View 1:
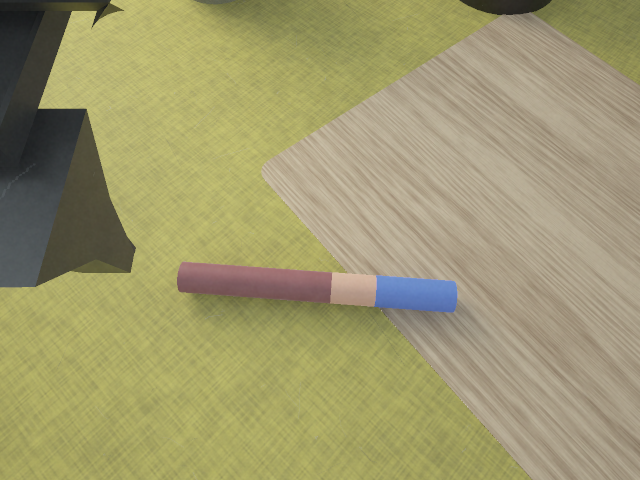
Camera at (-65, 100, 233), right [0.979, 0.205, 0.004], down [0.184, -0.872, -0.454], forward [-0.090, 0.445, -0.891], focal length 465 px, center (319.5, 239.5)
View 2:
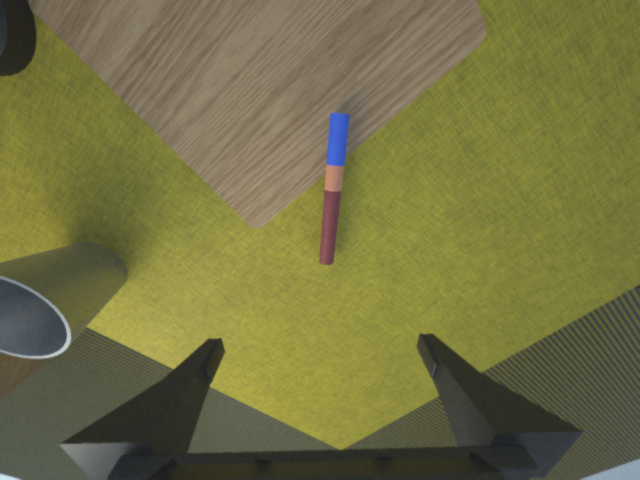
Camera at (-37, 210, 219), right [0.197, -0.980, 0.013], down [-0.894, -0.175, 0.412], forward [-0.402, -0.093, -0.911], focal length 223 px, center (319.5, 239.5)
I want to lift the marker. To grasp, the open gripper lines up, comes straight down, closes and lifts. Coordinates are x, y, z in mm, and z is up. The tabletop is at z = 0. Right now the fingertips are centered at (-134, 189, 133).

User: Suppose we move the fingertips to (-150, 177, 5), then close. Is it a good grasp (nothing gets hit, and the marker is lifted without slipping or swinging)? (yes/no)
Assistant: yes

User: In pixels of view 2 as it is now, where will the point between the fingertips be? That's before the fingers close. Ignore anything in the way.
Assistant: (326, 257)

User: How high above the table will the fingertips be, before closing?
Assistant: 5 mm
